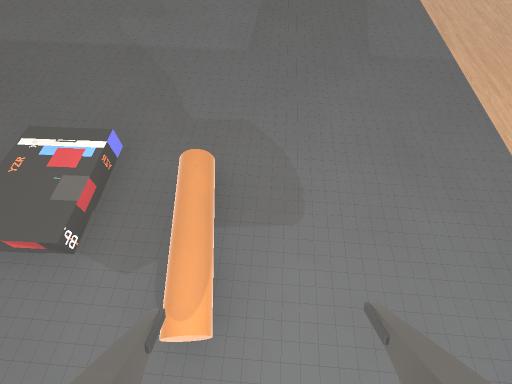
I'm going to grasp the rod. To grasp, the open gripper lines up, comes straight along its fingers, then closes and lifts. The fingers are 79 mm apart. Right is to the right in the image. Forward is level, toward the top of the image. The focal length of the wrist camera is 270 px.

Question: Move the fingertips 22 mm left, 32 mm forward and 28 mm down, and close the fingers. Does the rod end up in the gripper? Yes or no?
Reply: Yes

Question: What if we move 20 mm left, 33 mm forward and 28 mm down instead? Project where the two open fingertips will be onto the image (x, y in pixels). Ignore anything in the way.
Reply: (154, 257) and (297, 253)

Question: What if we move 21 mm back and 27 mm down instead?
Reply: (173, 376) and (353, 369)
